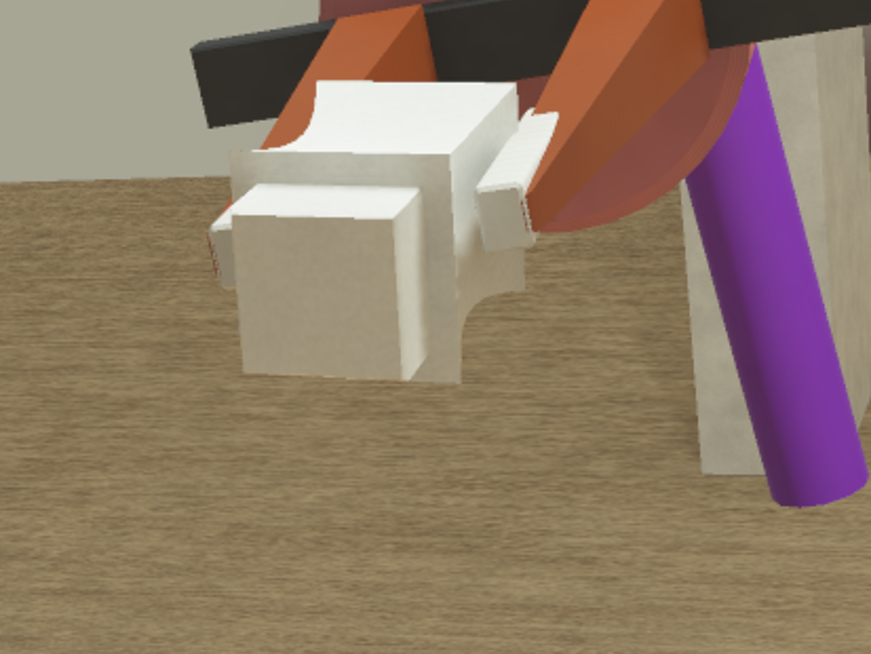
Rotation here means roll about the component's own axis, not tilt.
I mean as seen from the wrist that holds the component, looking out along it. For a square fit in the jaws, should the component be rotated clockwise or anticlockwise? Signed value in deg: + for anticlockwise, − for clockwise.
-9
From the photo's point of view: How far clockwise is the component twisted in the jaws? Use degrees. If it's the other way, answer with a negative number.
9
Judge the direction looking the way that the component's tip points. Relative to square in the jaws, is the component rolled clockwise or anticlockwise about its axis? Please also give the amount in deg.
9° anticlockwise
